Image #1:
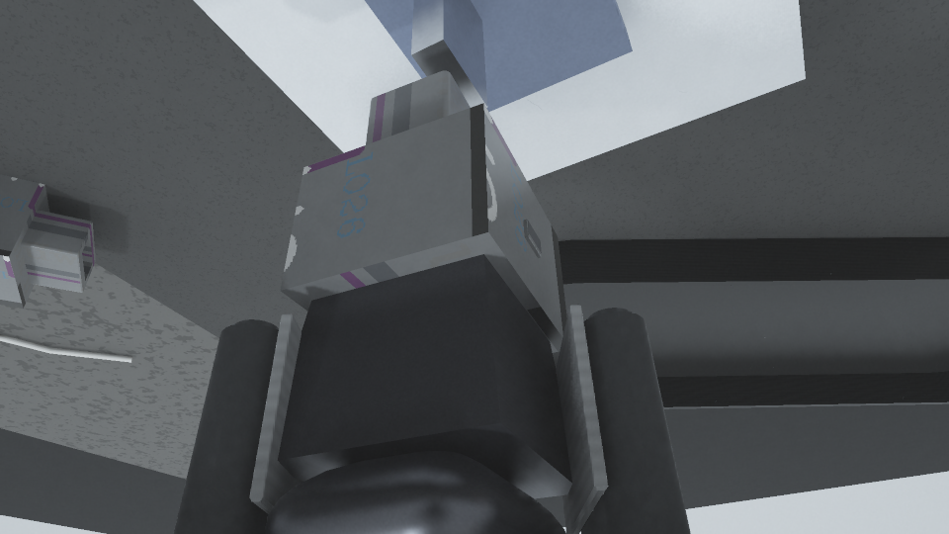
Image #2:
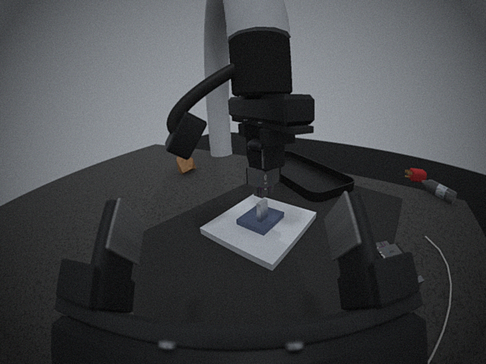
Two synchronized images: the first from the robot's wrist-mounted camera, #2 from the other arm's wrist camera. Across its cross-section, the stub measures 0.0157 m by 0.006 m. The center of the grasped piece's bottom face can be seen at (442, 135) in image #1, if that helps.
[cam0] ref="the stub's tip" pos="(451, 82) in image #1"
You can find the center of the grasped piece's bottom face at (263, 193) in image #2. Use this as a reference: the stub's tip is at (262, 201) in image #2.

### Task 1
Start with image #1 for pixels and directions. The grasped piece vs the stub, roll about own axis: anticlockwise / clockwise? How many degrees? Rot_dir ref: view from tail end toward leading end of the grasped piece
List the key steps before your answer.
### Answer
Across its leading end, its midline runs from (405, 148) to (479, 122)
Matched to the stub, that would run from (407, 149) to (478, 120)
So it's rolled about 4° clockwise
Answer: clockwise, 4°

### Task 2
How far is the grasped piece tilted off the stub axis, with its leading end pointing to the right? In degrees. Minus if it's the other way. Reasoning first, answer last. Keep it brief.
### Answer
Leading end at (442, 135)
50 mm back along its center line: (435, 442)
If it were straight, that would be at (441, 441)
The difference has a component of 5.4 px to the left
At about 8.72 px/mm, that's 5.4 / 8.72 = 0.6 mm
Its tail end leans asin(0.6 / 50) = 1° that way, so its leading end points to the right
Answer: +1

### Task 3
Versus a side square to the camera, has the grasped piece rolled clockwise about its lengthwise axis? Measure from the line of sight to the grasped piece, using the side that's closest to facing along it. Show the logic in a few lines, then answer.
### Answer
Across its leading end, its midline runs from (405, 148) to (479, 122)
Square to the camera, that would run from (400, 134) to (483, 136)
So it's rolled about 27° anticlockwise
Answer: no

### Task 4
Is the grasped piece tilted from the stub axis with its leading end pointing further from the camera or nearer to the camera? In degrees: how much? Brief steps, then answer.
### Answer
If it were straight, the grasped piece would be seen about 43° from end-on
It's seen about 44° from end-on
Its tail end leans 44 - 43 = 1° further from the camera, so its leading end points nearer to the camera
Answer: nearer, 1°

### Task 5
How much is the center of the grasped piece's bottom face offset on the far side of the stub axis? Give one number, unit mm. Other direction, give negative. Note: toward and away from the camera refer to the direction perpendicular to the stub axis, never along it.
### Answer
+1.7

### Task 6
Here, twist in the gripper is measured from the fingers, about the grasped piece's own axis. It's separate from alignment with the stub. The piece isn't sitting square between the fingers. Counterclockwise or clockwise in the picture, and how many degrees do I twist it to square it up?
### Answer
Clockwise, 23°
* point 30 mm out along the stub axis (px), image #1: (452, 220)
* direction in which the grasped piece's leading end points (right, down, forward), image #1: [-0.02, -0.83, 0.56]
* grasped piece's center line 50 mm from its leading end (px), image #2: (263, 152)
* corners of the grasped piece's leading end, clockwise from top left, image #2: (253, 195), (265, 188), (274, 191), (262, 198)
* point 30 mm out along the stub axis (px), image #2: (261, 178)
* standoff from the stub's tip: 11.0 mm
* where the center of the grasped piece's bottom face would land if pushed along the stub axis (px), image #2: (264, 201)
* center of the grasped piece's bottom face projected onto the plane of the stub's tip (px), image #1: (442, 90)
